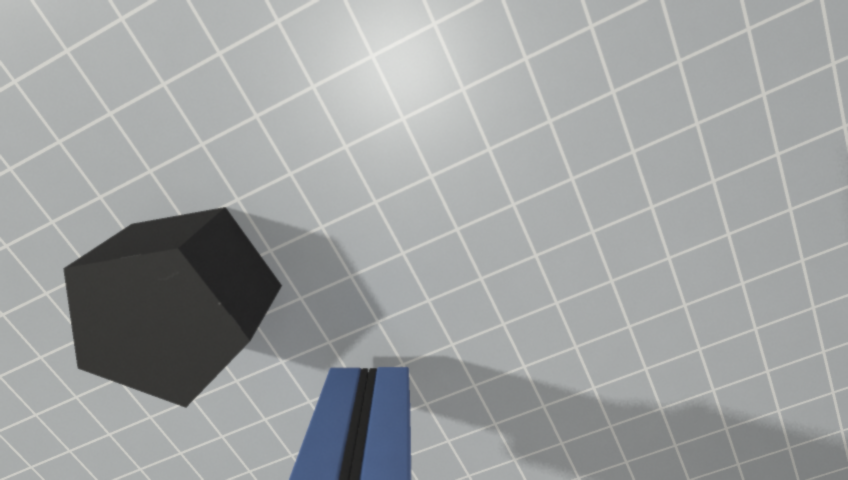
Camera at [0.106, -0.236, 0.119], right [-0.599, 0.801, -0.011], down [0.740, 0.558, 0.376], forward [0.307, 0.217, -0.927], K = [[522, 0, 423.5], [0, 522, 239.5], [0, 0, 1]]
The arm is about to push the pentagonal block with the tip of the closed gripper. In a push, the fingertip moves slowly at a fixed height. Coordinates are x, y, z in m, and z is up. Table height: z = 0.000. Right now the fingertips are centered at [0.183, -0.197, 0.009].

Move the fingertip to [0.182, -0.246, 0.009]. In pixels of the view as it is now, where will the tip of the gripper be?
[201, 281]

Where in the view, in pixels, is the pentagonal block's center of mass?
[178, 300]

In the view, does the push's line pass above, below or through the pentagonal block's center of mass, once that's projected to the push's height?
Above it

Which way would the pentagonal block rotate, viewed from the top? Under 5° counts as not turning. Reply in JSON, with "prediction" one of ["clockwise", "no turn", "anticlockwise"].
{"prediction": "anticlockwise"}
